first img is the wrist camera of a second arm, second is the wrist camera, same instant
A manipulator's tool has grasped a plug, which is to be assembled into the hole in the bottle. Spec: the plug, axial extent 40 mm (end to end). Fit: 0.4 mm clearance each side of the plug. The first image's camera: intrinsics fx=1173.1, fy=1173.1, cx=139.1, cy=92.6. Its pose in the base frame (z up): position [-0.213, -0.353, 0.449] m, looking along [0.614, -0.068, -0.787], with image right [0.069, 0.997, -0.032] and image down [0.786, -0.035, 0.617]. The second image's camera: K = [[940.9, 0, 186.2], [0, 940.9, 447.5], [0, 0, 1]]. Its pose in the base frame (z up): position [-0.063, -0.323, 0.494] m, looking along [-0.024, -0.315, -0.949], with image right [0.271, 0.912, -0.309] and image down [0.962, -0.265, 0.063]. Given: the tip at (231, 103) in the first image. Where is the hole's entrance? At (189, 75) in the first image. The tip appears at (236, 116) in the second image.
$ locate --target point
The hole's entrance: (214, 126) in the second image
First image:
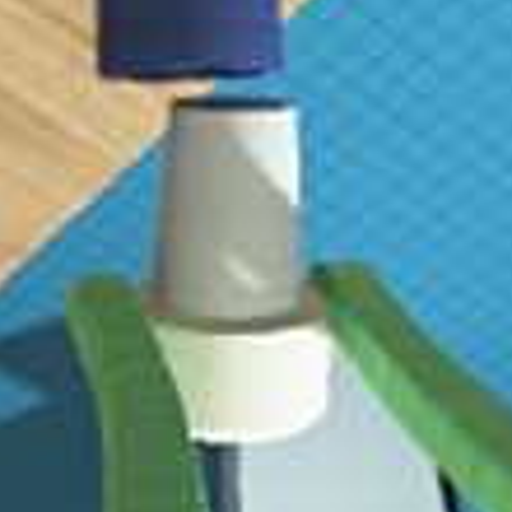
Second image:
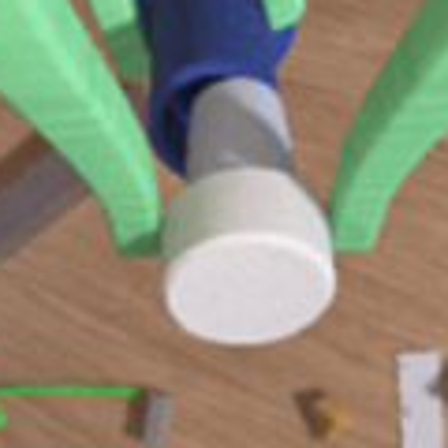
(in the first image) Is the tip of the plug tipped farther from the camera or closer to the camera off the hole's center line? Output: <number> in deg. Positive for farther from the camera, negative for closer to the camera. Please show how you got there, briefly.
If it were straight, the plug would be seen about 87° from end-on
It's seen about 98° from end-on
Its rear end leans 98 - 87 = 11° farther from the camera, so its tip points closer to the camera
Answer: -11

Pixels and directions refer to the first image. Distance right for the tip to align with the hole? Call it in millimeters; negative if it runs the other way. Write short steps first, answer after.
Tip at (231, 103), hole at (189, 75)
Gap along the axis ≈ 4.0 mm
Pushed straight in, it lands at (230, 72)
Its miss has a component of 40.6 px right
Scale that way ≈ 7.78 px/mm
Offset = 40.6 / 7.78 = 5.2 mm
Answer: -5.2

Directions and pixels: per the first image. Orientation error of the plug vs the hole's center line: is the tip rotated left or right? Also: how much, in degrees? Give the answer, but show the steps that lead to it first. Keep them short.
Tip at (231, 103)
30 mm back along its center line: (224, 331)
If it were straight, that would be at (240, 341)
The difference has a component of 14.4 px left
At about 7.83 px/mm, that's 14.4 / 7.83 = 1.8 mm
Its rear end leans asin(1.8 / 30) = 3° that way, so its tip points right
Answer: right, 3 deg

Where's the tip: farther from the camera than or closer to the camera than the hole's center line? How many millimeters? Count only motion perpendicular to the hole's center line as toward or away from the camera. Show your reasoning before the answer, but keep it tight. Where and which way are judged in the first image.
The first image: tip at (231, 103), hole at (189, 75)
The second image: tip at (236, 116), hole at (214, 126)
Let g be the gap along the axis, d the offset away from the first image's camera, and s the offset to the right in the first image
s ≈ 5.2 mm
In the first image it looks 3.8 mm out along the axis: 1.0 g + 0.08 d = 3.8
In the second image it looks -1.5 mm out along the axis: 0.51 g + 0.8 d - 0.31 s = -1.5
Solving: g = 4.0 mm, d = -2.4 mm
Answer: closer, 2.4 mm
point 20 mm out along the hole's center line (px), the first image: (195, 230)
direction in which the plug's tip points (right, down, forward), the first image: [0.02, -0.99, -0.13]
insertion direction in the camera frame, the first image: [-0.03, -1.00, 0.07]
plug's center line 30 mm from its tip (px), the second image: (244, 249)
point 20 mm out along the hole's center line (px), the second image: (215, 191)
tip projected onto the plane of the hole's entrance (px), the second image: (236, 104)

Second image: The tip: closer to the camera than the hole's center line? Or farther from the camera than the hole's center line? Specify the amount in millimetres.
closer, 4.0 mm

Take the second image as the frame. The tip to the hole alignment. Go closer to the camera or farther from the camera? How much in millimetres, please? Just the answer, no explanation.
farther, 4.0 mm
